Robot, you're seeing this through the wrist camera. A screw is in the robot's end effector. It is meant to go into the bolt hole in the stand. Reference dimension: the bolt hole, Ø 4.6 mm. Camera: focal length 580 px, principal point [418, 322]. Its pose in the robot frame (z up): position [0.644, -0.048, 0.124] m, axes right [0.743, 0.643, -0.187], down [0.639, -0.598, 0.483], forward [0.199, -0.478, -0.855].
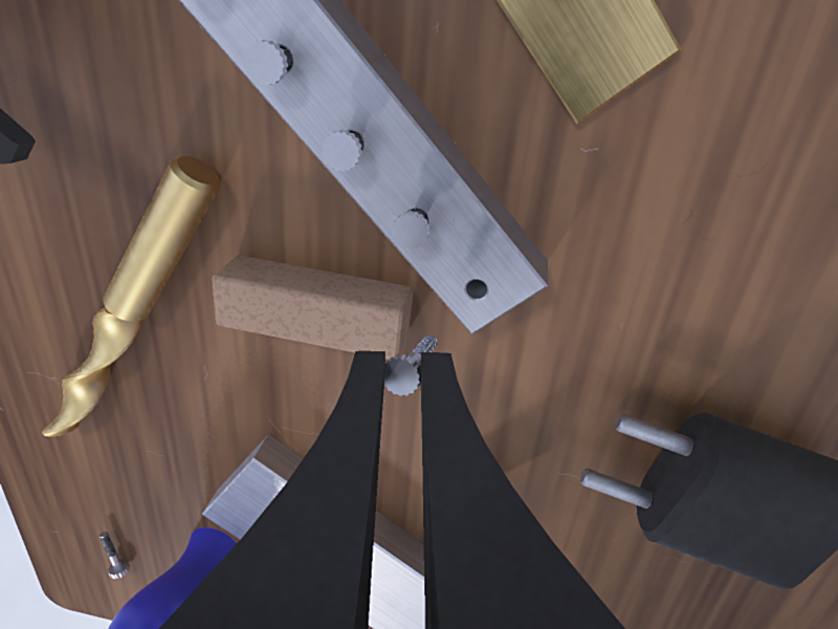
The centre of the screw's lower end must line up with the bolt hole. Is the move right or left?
right

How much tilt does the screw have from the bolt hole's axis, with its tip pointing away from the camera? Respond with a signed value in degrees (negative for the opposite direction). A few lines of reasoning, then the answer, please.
Tip at [430, 341]
10 mm back along its center line: [416, 358]
If it were straight, that would be at [421, 368]
The difference has a component of 7.1 px toward the camera
At about 4.3 px/mm, that's 7.1 / 4.3 = 1.7 mm
Its rear end leans asin(1.7 / 10) = 10° that way, so its tip points away from the camera
=> 10

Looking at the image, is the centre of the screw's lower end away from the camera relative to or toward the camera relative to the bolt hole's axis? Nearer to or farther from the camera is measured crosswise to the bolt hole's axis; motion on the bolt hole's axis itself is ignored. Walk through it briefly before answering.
Tip at [430, 341], bolt hole at [476, 289]
Gap along the axis ≈ 9.2 mm
Pushed straight in, it lands at [437, 320]
Its miss has a component of 39.8 px away from the camera
Scale that way ≈ 4.09 px/mm
Offset = 39.8 / 4.09 = 9.7 mm
=> away

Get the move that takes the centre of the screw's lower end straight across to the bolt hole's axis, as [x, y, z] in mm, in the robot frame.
[0.8, 11.5, 0.0]

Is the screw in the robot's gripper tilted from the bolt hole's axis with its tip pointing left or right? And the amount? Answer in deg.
right, 9°

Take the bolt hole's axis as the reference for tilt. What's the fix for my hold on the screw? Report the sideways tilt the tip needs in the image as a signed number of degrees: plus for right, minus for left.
-9°

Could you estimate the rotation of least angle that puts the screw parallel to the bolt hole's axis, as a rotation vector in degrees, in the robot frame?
[4, 12, 0]

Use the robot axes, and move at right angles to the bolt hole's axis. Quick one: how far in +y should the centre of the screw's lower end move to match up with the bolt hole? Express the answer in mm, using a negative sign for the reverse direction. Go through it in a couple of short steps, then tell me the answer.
Move right ≈ 6.3 mm, along [0.88, 0.48, 0.00]
Move away from the camera ≈ -9.7 mm, along [0.48, -0.88, 0.00]
y: 6.3 × 0.48 + -9.7 × -0.88 = 11.6 mm
=> 11.6
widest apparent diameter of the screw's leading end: 14 px
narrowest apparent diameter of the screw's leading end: 13 px
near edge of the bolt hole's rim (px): [479, 280]
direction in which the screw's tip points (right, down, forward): [0.30, -0.29, 0.91]
